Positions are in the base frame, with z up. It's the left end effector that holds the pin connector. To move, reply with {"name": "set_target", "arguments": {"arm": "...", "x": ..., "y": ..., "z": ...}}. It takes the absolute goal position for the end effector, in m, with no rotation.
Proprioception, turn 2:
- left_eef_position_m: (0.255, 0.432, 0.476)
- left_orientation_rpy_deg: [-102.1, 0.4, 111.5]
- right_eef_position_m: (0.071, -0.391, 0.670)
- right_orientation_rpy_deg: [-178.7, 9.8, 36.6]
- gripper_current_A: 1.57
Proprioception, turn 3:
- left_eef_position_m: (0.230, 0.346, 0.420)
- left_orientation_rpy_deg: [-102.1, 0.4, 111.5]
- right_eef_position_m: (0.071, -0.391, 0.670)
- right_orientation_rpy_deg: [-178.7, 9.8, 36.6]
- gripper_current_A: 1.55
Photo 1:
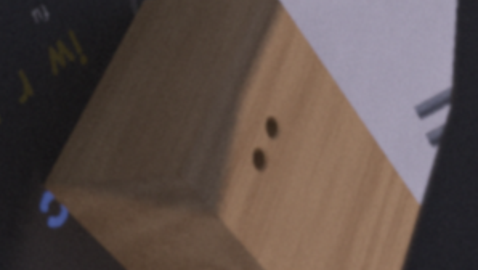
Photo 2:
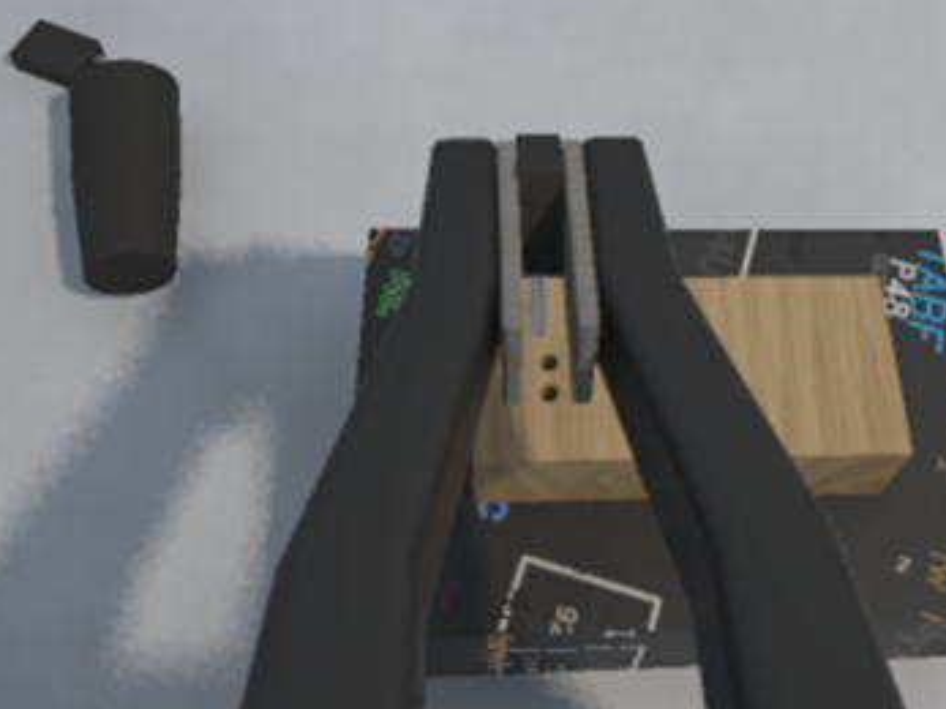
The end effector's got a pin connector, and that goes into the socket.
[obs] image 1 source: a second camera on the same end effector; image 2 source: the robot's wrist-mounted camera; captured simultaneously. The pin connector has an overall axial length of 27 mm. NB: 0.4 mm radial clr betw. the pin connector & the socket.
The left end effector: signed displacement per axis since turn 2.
(-0.025, -0.086, -0.056)

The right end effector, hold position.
{"name": "set_target", "arguments": {"arm": "right", "x": 0.071, "y": -0.391, "z": 0.670}}
